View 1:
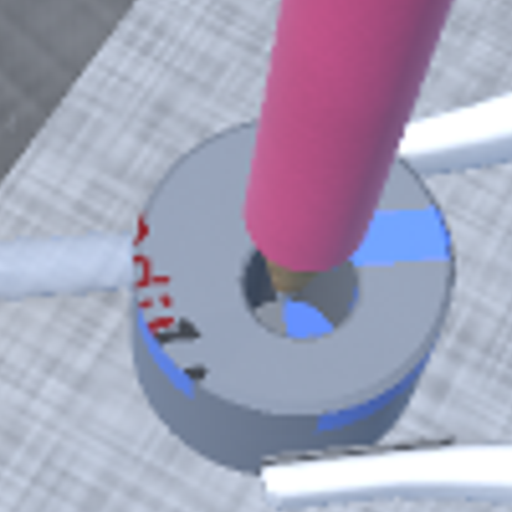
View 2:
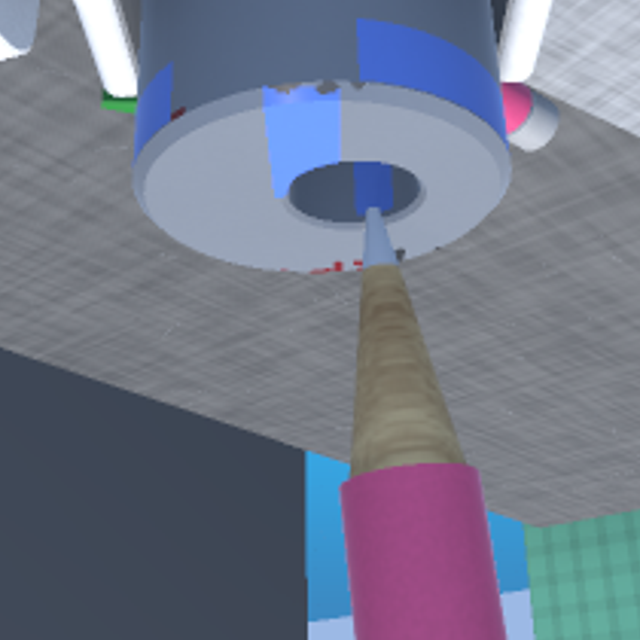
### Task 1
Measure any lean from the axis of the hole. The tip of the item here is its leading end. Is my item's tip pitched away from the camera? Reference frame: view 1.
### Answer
Yes.

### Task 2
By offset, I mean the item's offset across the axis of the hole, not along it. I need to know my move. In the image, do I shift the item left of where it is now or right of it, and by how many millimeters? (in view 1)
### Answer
Right of it, 1.8 mm

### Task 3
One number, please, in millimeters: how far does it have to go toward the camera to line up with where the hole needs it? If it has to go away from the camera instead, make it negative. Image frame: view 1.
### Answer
-2.8 mm

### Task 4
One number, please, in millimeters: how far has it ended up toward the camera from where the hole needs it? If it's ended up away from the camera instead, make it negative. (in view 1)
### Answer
+2.8 mm

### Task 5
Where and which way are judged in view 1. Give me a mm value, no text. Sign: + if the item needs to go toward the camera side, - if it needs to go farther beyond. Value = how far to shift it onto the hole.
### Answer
-2.8
